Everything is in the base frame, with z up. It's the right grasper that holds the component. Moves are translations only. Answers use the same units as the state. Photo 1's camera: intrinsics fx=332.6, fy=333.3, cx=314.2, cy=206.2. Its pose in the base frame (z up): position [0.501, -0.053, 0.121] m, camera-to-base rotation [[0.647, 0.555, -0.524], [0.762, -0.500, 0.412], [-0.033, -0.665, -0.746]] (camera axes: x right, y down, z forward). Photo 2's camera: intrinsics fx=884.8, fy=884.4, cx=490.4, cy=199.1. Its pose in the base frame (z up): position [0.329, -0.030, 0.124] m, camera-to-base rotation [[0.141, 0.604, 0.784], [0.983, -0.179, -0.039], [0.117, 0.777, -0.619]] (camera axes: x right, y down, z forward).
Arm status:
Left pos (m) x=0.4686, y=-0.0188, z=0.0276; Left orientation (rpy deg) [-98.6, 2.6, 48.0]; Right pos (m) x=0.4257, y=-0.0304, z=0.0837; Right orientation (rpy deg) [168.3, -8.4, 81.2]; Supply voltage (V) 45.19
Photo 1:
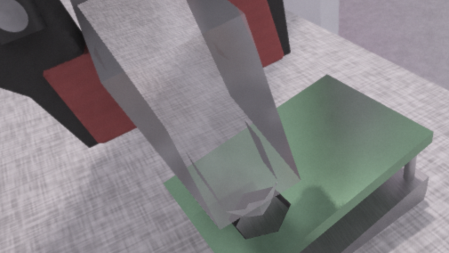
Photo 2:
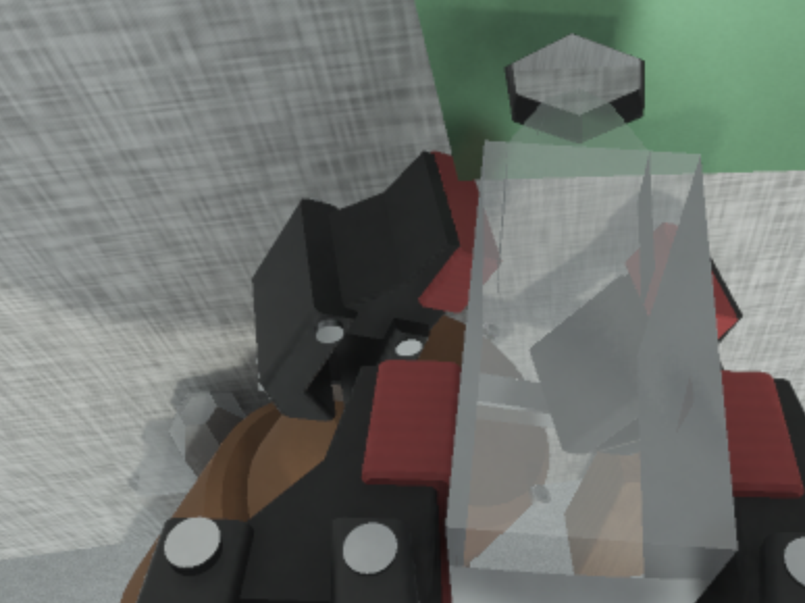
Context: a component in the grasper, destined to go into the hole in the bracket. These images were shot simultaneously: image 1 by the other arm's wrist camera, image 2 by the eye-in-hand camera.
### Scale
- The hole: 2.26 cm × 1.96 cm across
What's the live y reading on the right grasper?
-0.0304 m
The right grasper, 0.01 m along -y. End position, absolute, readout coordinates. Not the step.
x=0.4257, y=-0.0404, z=0.0837
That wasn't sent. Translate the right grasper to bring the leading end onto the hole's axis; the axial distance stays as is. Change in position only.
x=0.0000, y=0.0000, z=0.0000
